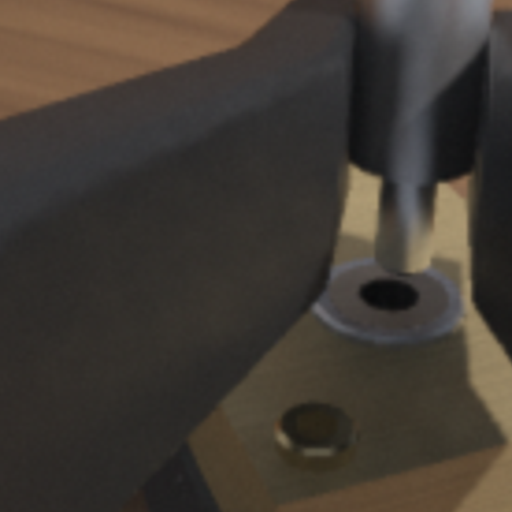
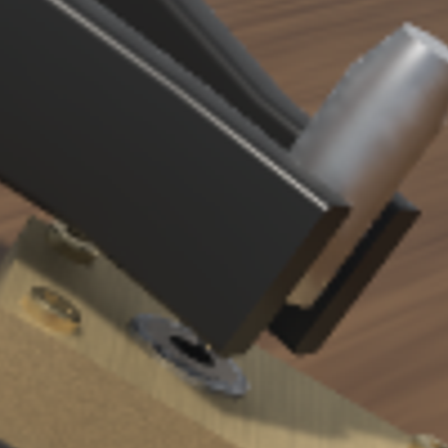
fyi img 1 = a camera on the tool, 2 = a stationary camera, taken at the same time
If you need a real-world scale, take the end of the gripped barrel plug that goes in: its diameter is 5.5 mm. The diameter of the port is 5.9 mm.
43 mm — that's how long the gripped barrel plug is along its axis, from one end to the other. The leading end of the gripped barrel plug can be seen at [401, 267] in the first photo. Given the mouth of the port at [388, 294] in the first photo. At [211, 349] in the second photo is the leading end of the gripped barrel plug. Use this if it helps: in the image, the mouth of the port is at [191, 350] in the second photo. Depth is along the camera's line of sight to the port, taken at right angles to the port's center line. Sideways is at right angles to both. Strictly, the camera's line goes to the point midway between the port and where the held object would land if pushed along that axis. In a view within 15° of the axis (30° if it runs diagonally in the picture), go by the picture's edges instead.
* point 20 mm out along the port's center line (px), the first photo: [406, 98]
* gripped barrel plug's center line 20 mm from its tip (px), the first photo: [419, 66]
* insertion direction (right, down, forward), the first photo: [-0.12, 0.92, 0.38]
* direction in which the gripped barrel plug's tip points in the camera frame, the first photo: [-0.11, 0.94, 0.32]
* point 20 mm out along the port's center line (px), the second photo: [284, 205]
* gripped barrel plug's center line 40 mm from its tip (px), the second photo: [420, 64]
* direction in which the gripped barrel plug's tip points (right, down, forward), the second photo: [-0.50, 0.81, 0.30]
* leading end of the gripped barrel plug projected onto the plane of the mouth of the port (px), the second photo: [202, 362]
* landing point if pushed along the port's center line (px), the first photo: [400, 283]

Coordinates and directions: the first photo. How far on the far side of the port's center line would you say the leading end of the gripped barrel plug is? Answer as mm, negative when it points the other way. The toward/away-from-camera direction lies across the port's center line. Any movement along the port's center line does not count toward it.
2

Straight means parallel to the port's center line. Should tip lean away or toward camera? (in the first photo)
away
